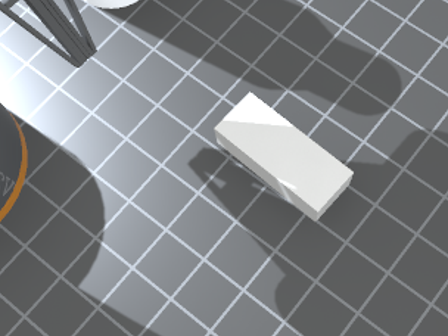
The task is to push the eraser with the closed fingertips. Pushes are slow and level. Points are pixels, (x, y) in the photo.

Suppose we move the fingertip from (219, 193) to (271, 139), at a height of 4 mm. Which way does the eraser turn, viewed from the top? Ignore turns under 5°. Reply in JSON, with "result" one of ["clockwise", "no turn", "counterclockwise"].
{"result": "clockwise"}
